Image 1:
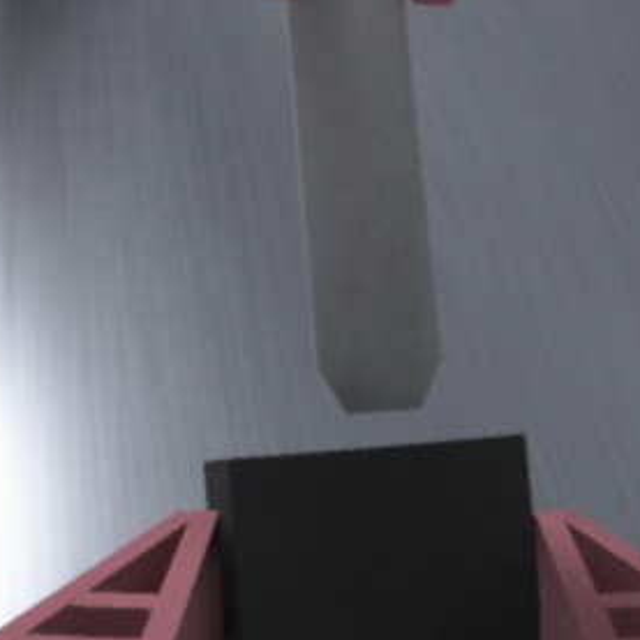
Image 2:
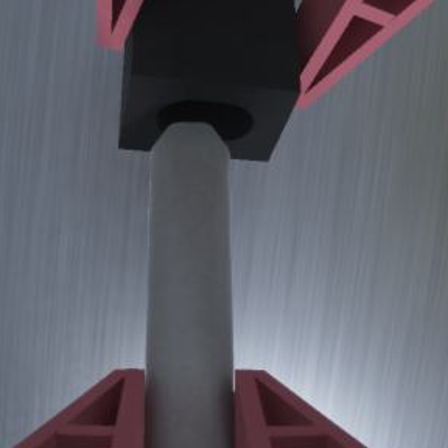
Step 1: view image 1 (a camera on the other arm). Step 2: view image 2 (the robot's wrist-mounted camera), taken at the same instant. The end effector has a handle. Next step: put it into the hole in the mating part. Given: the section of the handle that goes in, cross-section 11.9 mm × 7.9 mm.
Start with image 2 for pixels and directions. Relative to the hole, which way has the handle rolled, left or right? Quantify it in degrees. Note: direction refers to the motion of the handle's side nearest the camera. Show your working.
Across its leading end, its midline runs from [166, 130] to [213, 130]
Matched to the hole, that would run from [167, 128] to [213, 132]
So it's rolled about 8° left
Answer: left, 8 degrees
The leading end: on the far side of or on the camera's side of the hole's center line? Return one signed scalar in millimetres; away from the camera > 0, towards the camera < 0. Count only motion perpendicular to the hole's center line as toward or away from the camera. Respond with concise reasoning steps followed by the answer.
Image 2: leading end at [190, 130], hole at [204, 121]
Image 1: leading end at [384, 410], hole at [353, 449]
Let g be the gap along the axis, d the offset away from image 2's camera, and s the offset to the right in image 2
s ≈ -2.2 mm
In image 2 it looks 1.3 mm out along the axis: 0.85 g + 0.53 d + 0.01 s = 1.3
In image 1 it looks 3.2 mm out along the axis: 1.0 g - 0.01 d = 3.2
Solving: g = 3.2 mm, d = -2.6 mm
Answer: -2.6
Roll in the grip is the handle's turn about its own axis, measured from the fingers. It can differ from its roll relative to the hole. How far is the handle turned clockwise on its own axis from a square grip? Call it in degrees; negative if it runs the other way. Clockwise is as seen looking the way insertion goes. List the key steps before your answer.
Across its leading end, its midline runs from [166, 130] to [213, 130]
Square in the fingers, that would run from [166, 130] to [213, 130]
So it's rolled about 0°
Answer: 0
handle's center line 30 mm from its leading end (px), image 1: [354, 91]
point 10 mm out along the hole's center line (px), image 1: [344, 341]
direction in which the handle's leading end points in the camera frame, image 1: [0.09, 0.98, -0.18]
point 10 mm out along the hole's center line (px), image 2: [204, 177]
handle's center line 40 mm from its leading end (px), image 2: [189, 389]
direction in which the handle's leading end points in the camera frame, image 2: [-0.01, -0.87, 0.49]
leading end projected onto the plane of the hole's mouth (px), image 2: [190, 112]
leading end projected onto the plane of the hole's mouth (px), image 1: [387, 446]
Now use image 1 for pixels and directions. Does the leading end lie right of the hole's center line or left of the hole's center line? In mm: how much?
right, 3.1 mm
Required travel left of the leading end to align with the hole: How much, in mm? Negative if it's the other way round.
+3.1
